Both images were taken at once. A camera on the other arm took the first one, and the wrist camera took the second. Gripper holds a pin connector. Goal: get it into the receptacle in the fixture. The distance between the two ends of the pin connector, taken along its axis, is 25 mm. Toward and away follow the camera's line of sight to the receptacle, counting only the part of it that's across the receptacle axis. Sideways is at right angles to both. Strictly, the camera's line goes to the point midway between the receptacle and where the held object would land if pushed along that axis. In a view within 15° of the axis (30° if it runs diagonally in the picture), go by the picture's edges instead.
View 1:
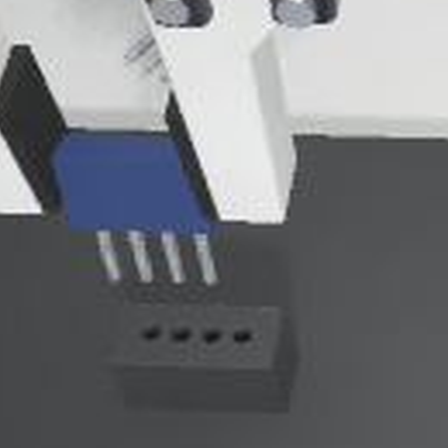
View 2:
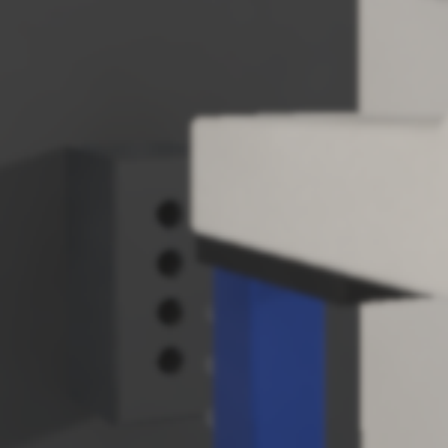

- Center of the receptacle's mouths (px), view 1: [196, 333]
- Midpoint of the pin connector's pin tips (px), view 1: [162, 277]
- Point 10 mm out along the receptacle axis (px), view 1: [181, 297]
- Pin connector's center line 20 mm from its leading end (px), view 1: [135, 174]
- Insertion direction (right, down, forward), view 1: [0.03, 0.56, 0.83]
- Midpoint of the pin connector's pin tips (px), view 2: [215, 338]
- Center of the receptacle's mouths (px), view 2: [170, 288]
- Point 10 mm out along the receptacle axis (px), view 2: [212, 305]
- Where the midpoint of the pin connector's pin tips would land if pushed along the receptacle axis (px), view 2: [159, 313]
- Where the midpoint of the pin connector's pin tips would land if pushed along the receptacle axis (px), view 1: [182, 326]

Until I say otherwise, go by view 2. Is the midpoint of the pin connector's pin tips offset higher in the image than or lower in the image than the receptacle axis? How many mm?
Lower, 2.8 mm

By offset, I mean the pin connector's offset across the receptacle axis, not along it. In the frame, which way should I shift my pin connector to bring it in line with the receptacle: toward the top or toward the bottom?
top

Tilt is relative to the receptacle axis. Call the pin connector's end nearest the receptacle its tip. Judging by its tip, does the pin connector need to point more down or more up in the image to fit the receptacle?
down

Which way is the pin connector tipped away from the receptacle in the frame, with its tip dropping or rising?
rising

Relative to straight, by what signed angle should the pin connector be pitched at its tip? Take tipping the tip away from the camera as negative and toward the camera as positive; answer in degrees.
+10.9°
